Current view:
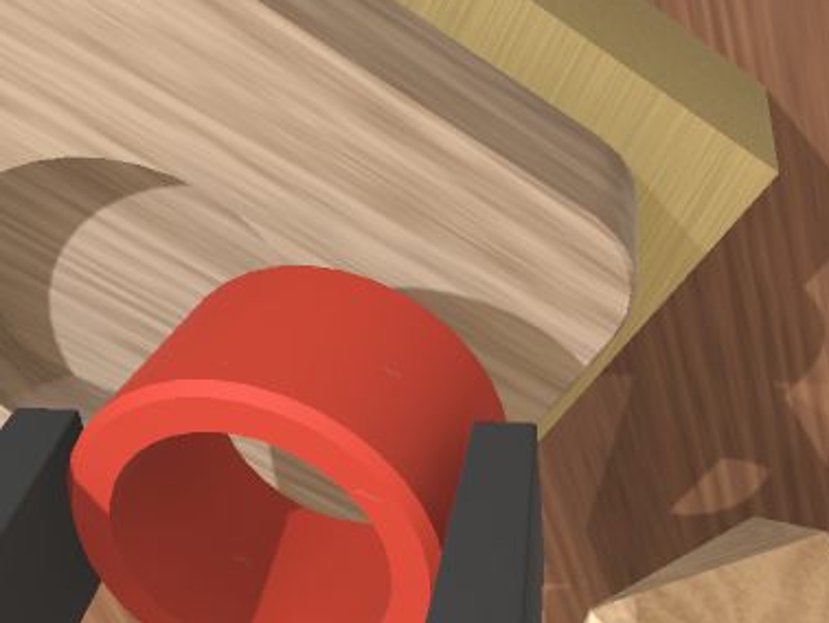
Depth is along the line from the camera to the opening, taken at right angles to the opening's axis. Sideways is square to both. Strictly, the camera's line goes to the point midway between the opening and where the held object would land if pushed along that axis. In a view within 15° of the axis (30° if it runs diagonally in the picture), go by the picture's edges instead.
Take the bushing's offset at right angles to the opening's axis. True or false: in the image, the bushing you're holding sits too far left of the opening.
False

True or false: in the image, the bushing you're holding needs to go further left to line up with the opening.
True

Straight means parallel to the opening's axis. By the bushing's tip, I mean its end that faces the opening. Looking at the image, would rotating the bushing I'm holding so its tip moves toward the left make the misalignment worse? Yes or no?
No

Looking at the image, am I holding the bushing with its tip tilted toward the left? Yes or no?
No

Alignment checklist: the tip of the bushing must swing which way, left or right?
left
